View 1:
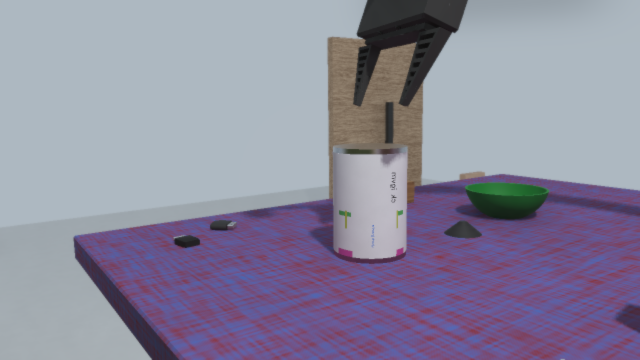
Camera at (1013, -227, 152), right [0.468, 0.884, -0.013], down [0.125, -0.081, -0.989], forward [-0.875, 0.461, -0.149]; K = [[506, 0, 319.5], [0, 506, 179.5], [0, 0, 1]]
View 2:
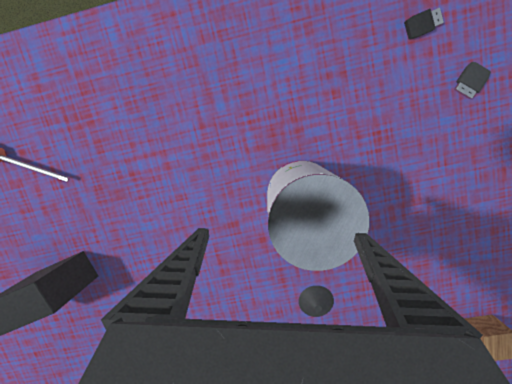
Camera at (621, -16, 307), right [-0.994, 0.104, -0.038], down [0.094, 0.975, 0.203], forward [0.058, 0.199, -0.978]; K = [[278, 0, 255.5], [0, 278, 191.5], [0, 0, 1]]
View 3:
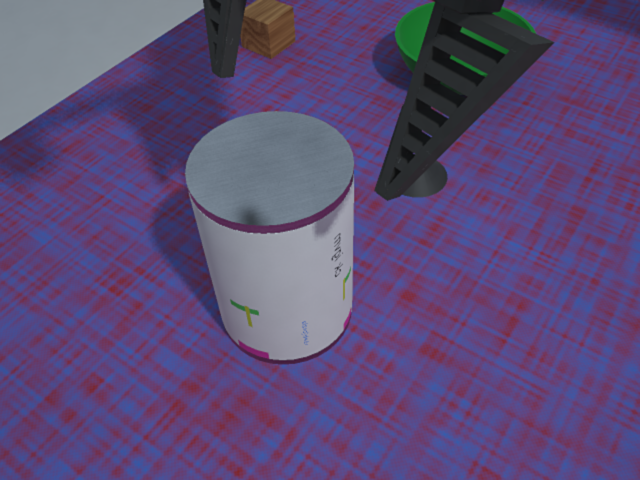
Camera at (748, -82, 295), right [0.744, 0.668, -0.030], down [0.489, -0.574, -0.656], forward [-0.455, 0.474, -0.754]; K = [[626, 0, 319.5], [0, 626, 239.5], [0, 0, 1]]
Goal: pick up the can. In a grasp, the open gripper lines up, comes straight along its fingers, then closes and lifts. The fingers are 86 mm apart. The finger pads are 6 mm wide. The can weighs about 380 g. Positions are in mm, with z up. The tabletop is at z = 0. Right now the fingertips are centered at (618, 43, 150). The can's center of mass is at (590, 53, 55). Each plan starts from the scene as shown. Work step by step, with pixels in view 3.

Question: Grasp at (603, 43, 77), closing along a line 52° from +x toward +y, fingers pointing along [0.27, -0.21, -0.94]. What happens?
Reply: Open fingertips: (188, 254) and (372, 226)
Their height above the table: 77 mm
Way in: clear.
The fingers overlap it by 36 mm from their tips.
Width at the pads: 72 mm
Once gripped, the pads press on it about 5° from head-on.
Weight: about 380 g
Center of mass: (279, 244)
The pads can hold that.
Answer: It's held firmly, and lifts cleanly.

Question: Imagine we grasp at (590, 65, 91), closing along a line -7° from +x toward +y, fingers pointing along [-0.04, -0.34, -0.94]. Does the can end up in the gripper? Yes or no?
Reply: Open fingertips: (239, 137) and (356, 230)
Their height above the table: 91 mm
Way in: clear.
The fingers overlap it by 22 mm from their tips.
Width at the pads: 70 mm
Once gripped, the pads press on it about 15° from head-on.
Weight: about 380 g
Center of mass: (279, 244)
The pads can hold that.
Answer: Yes

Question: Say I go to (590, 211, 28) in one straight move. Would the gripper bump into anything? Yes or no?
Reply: Path of the gripper's tip: (296, 128) to (451, 132)
Height above the table: 150 mm to 28 mm
Nothing is in the way.
Answer: No
